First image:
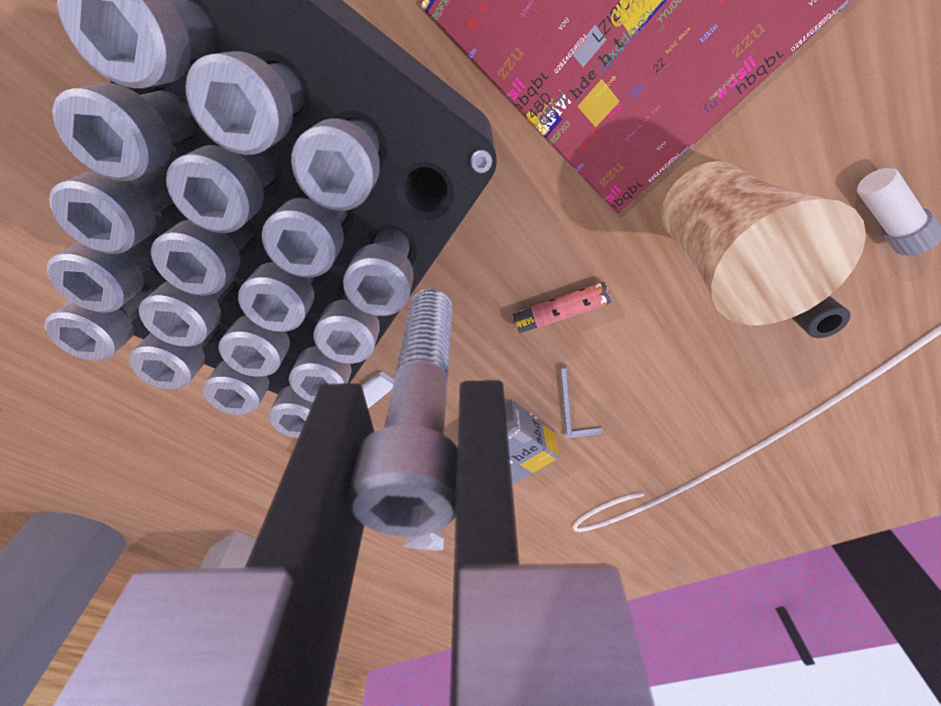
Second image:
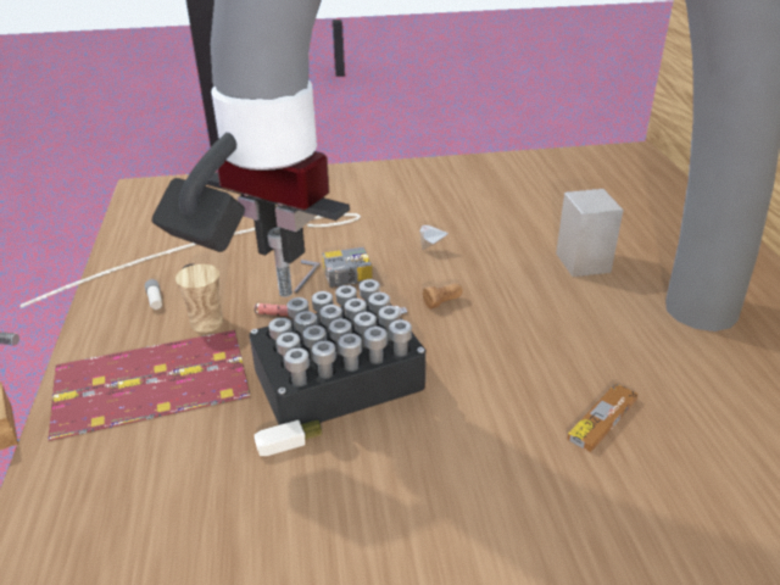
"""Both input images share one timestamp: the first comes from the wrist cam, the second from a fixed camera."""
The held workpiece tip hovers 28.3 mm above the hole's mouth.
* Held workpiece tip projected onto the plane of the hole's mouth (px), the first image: (437, 260)
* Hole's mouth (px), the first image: (425, 192)
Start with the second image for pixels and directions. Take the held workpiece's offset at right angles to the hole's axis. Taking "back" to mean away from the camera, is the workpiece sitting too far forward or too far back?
too far back
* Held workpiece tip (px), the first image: (431, 305)
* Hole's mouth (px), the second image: (275, 333)
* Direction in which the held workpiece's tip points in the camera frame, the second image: [0.01, 0.82, 0.58]
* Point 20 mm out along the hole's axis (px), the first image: (418, 217)
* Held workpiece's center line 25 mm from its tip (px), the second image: (283, 269)
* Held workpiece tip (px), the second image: (285, 293)
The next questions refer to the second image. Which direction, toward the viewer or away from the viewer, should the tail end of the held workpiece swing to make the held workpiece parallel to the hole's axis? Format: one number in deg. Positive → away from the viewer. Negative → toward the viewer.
0
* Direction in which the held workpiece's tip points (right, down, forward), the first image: [0.00, -0.63, 0.78]
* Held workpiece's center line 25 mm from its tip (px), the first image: (423, 363)
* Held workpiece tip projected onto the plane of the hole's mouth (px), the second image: (288, 319)
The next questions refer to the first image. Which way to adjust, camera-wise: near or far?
Near.
